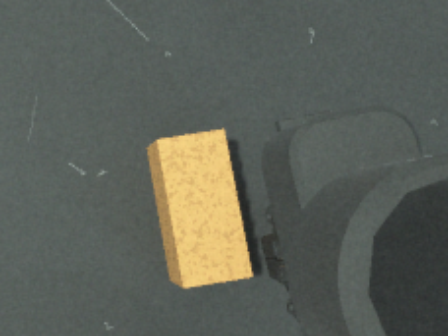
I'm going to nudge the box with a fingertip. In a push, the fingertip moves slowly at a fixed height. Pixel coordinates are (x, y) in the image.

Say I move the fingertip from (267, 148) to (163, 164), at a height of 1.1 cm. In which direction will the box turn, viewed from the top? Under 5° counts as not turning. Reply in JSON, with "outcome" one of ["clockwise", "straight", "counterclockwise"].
{"outcome": "counterclockwise"}
